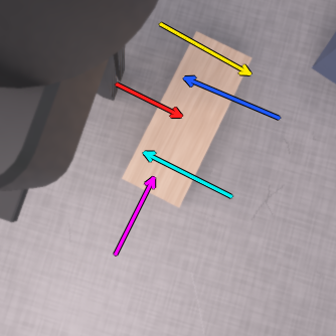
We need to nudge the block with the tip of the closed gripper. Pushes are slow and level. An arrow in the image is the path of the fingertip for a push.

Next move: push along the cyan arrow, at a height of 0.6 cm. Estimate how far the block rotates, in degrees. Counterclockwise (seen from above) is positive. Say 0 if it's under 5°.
-39
